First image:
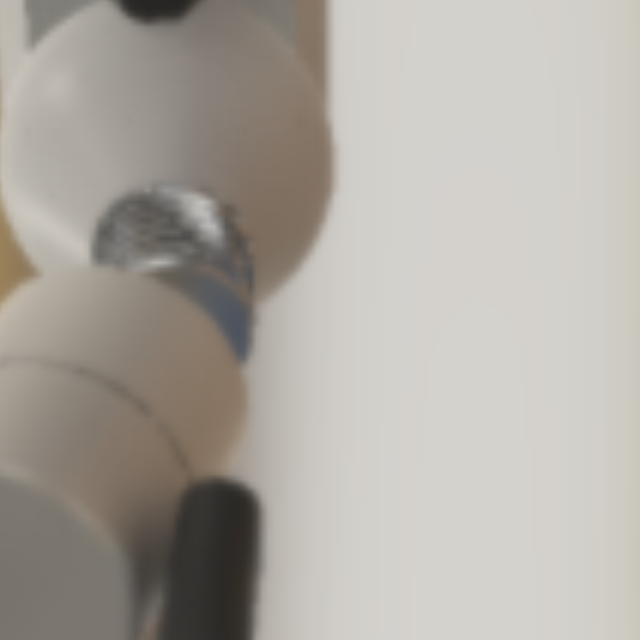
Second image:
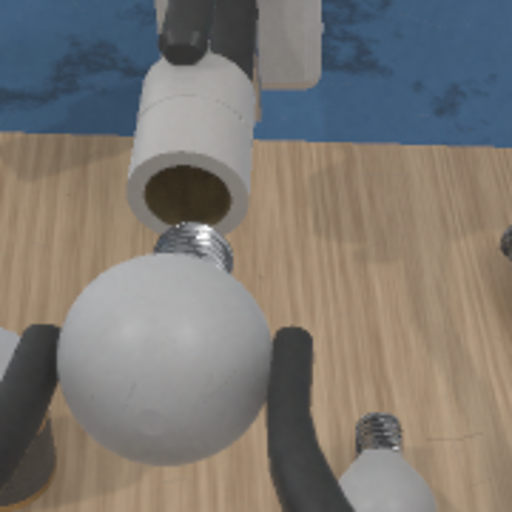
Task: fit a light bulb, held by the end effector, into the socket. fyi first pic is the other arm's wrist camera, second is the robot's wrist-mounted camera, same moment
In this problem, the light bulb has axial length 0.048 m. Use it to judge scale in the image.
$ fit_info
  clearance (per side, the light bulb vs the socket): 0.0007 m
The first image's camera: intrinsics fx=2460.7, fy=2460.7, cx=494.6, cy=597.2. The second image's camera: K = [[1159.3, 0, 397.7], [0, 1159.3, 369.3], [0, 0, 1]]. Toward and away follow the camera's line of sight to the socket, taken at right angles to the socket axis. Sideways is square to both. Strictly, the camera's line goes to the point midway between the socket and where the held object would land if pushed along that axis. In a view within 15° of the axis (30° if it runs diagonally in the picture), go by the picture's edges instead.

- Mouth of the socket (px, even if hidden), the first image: (114, 390)
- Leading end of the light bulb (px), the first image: (174, 332)
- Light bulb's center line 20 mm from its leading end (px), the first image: (169, 222)
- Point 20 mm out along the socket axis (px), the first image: (184, 276)
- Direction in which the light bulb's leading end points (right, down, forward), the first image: [0.12, 0.58, -0.80]
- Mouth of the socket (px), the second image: (187, 198)
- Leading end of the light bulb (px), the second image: (194, 256)
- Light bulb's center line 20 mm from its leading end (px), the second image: (178, 317)
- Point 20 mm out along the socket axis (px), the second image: (178, 279)
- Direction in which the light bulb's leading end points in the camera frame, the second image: [-0.02, -0.56, 0.83]
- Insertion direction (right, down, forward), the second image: [-0.04, -0.78, 0.63]
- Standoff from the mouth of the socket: 13.8 mm
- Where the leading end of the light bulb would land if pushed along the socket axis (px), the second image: (199, 201)
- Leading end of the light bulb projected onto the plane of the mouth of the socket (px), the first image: (125, 413)

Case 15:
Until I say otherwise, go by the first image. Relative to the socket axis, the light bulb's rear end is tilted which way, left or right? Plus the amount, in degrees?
15° left

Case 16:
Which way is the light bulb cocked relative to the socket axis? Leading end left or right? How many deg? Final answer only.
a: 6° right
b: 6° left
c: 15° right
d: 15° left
c

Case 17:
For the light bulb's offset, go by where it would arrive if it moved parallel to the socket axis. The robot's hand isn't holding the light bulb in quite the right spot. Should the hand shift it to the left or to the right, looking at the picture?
It should shift it to the left.

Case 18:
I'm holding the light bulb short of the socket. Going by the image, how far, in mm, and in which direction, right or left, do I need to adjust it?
1.6 mm, left
